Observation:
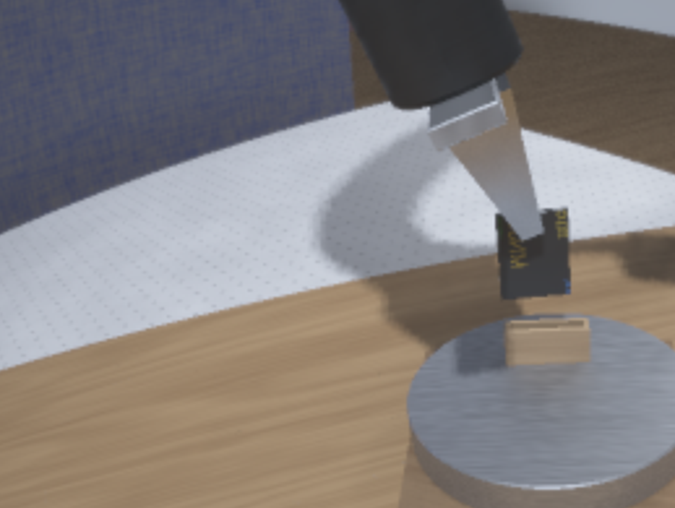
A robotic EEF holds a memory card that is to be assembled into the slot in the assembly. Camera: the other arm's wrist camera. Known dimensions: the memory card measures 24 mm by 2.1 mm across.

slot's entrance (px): (546, 325)
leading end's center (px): (535, 296)
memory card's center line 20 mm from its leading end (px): (533, 244)
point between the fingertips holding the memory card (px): (532, 230)
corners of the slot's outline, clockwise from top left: (509, 323), (583, 320), (584, 326), (508, 329)
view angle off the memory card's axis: 61°
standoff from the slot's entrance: 9 mm
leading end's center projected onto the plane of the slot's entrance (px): (537, 318)
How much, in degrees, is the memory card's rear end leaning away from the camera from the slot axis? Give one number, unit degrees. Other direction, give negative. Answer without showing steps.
0
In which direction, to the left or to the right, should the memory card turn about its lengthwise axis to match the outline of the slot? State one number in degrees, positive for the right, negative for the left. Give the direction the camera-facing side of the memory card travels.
-5
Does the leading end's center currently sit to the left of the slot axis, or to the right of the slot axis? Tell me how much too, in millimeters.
left, 3 mm
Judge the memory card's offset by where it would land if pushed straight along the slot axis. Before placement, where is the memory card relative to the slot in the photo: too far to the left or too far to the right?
It's too far to the left.
